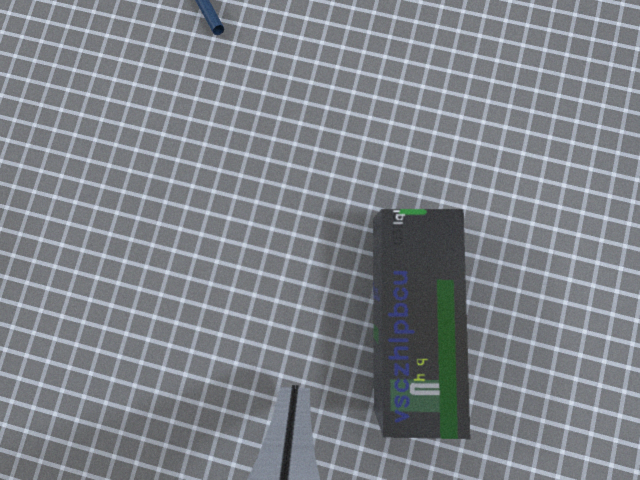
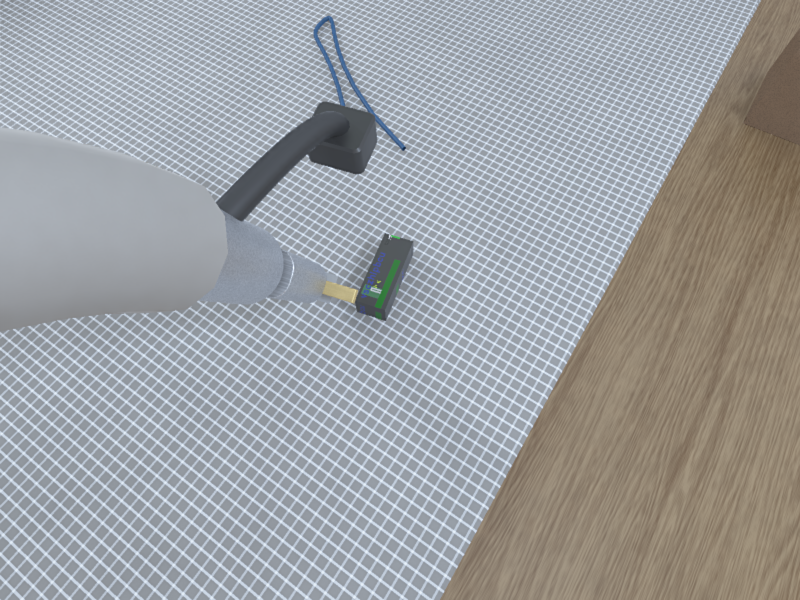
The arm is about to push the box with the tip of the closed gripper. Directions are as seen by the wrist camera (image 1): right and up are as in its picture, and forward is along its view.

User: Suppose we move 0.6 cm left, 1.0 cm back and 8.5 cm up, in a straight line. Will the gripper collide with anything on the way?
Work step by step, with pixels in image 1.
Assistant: Path of the gripper's tip: [295, 400] to [271, 116]
Height above the table: 1.4 cm to 3.1 cm
Nothing is in the way.
Answer: No

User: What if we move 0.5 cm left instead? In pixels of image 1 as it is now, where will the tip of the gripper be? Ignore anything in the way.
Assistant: [278, 400]

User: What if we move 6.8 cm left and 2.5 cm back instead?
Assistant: [6, 448]

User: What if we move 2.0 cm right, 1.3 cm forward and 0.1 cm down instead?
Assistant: [357, 385]

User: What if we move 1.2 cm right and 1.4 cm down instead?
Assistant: [333, 443]

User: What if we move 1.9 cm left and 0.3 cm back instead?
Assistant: [232, 405]

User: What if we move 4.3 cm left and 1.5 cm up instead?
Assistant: [159, 351]
